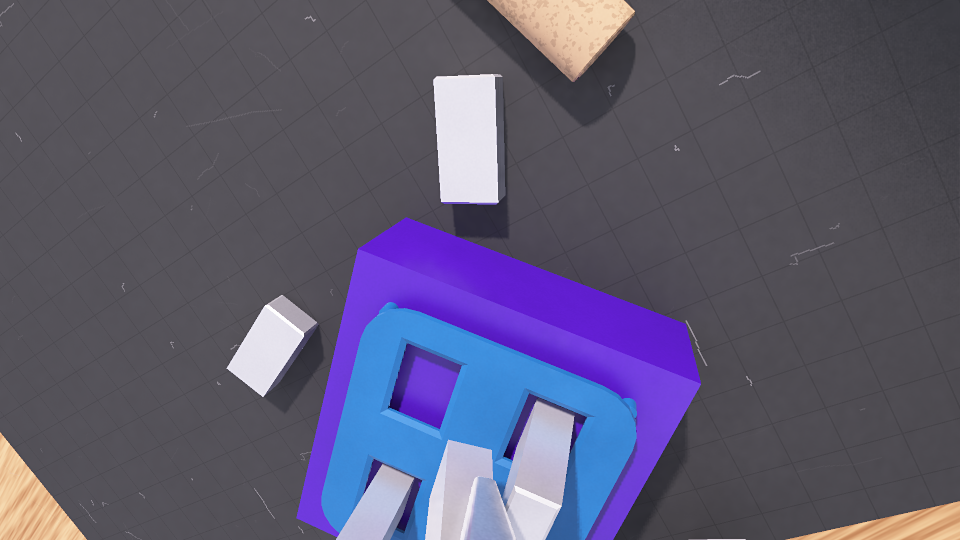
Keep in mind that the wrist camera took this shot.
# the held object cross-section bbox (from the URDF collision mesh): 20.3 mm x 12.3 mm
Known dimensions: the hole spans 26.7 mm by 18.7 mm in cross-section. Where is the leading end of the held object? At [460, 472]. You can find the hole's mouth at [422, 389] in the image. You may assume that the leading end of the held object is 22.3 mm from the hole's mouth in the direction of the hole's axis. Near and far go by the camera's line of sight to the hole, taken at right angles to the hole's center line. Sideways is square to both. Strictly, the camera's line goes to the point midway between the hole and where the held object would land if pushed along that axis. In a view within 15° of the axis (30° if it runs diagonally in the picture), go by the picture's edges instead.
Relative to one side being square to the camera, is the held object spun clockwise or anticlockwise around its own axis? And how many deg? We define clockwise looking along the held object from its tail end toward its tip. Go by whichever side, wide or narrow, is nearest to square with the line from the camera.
Clockwise, 13°

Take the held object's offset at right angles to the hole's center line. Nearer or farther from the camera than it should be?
farther

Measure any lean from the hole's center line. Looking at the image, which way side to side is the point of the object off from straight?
Left

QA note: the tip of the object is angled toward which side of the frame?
Left

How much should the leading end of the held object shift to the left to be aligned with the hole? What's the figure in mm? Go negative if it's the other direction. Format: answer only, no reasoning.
+21.2

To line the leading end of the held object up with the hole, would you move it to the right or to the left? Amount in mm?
Left, 21.2 mm
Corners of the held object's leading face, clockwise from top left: [450, 440], [487, 449], [469, 501], [433, 493]
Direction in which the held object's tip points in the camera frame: [0.00, -0.34, 0.94]
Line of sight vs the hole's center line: 37°
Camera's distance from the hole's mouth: 17.8 cm
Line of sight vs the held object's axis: 41°
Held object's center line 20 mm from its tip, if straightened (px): [438, 526]
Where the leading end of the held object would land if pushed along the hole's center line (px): [479, 425]
